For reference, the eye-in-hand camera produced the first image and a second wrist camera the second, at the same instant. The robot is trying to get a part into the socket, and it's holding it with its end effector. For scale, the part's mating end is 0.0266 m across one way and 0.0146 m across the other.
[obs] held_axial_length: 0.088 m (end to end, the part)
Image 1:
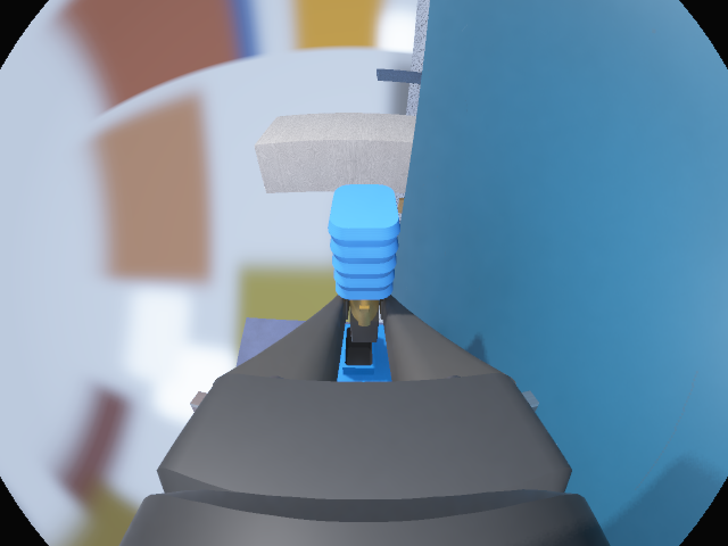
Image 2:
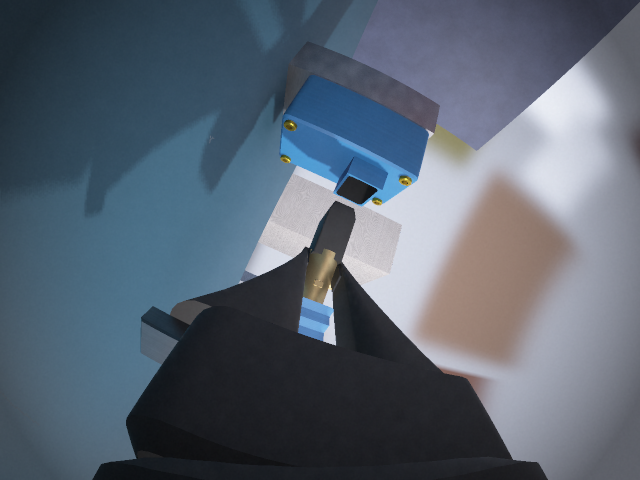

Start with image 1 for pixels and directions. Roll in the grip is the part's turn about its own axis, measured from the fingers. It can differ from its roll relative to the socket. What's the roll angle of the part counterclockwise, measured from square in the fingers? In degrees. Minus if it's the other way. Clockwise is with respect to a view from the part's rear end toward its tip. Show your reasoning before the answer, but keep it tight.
Across its tip, its midline runs from (355,327) to (373,327)
Square in the fingers, that would run from (355,327) to (373,327)
So it's rolled about 0°
Answer: 0
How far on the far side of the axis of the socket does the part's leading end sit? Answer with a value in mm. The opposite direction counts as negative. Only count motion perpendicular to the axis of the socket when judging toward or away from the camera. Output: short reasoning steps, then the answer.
Image 1: tip at (364,327), socket at (358,345)
Image 2: tip at (339,211), socket at (355,191)
Let g be the gap along the axis, d the offset away from image 1's camera, and s the offset to the right in image 1
s ≈ 3.1 mm
In image 1 it looks 11.1 mm out along the axis: 0.51 g + 0.86 d - 0.02 s = 11.1
In image 2 it looks 13.1 mm out along the axis: 0.91 g + 0.41 d - 0.08 s = 13.1
Solving: g = 12.0 mm, d = 5.8 mm
Answer: 5.8
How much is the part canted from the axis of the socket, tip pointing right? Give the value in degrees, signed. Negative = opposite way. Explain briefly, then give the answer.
Tip at (364,327)
50 mm back along its center line: (364,274)
If it were straight, that would be at (367,267)
The difference has a component of 2.6 px left
At about 2.14 px/mm, that's 2.6 / 2.14 = 1.2 mm
Its rear end leans asin(1.2 / 50) = 1° that way, so its tip points right
Answer: 1
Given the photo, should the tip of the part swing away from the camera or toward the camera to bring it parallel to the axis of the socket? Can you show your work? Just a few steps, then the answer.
Tip at (364,327)
50 mm back along its center line: (364,274)
If it were straight, that would be at (367,267)
The difference has a component of 6.2 px toward the camera
At about 1.45 px/mm, that's 6.2 / 1.45 = 4.3 mm
Its rear end leans asin(4.3 / 50) = 5° that way, so its tip points away from the camera
Answer: toward
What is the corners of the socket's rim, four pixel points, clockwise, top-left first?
(346,327), (371,327), (372,365), (344,365)
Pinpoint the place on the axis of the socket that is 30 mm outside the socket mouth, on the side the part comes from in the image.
(359,317)
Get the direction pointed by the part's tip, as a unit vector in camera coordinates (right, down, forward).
[0.00, 0.67, 0.75]
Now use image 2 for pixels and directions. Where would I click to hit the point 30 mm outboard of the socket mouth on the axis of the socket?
(335,241)
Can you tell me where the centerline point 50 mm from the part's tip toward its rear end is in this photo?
(308,297)
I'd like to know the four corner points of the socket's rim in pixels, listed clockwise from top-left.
(349,175), (379,189), (360,205), (335,193)
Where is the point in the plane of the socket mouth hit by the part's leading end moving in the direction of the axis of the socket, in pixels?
(347,192)
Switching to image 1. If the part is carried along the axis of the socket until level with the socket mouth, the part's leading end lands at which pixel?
(363,338)
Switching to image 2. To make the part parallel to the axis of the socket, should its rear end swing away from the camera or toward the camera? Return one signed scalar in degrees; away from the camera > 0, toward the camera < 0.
5
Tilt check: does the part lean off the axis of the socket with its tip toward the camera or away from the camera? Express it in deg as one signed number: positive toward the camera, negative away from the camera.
-5
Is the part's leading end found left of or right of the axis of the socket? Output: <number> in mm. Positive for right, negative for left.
-4.0
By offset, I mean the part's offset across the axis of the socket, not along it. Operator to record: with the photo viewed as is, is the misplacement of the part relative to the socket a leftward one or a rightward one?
Leftward
